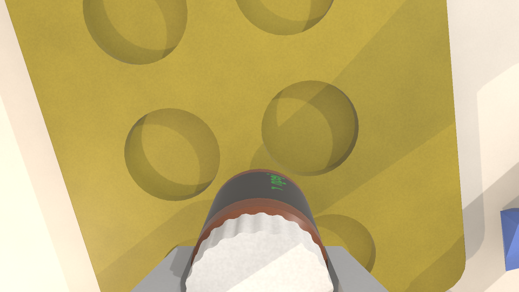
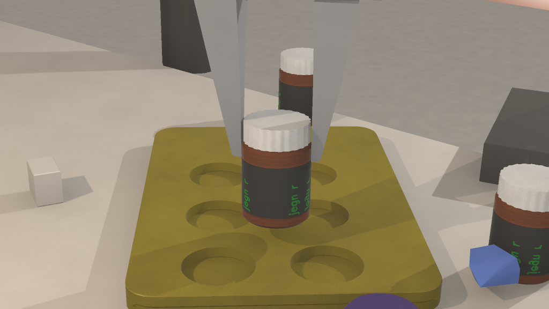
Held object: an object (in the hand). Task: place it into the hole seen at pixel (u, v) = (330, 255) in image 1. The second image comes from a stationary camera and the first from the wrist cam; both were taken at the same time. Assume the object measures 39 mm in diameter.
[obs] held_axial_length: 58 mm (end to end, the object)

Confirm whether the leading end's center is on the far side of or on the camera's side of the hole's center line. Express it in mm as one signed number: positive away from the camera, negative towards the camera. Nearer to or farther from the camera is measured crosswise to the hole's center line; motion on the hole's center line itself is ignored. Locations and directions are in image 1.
-32.4
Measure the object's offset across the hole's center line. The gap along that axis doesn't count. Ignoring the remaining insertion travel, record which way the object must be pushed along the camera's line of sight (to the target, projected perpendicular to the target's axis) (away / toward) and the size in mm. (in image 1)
Away, 32.4 mm
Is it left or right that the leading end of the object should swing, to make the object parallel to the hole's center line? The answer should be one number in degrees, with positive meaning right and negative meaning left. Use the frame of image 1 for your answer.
0.0
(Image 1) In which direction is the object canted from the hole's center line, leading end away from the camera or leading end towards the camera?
away
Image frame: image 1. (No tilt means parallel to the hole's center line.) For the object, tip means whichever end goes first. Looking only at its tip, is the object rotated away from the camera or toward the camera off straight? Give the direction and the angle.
Away from the camera, 2.3°
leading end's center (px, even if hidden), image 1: (260, 214)
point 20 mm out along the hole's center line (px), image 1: (340, 281)
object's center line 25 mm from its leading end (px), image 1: (259, 242)
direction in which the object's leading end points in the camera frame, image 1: [0.01, -0.19, 0.98]
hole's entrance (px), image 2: (327, 263)
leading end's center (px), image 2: (275, 215)
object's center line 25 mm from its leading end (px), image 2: (276, 174)
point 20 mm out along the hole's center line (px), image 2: (328, 231)
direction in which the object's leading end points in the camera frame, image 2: [-0.01, 0.94, 0.35]
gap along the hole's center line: 13.7 mm
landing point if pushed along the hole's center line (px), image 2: (275, 236)
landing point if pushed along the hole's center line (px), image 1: (260, 201)
